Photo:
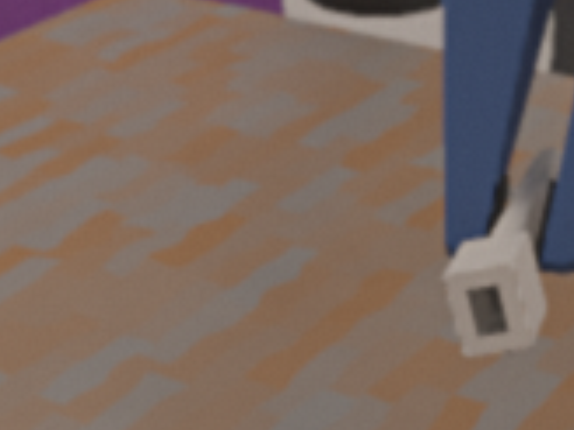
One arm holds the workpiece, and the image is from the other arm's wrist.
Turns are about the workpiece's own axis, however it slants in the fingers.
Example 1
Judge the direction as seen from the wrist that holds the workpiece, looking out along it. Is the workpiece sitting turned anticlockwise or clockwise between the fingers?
Clockwise
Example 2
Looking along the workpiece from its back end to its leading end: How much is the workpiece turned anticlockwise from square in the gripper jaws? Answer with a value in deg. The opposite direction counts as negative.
-17
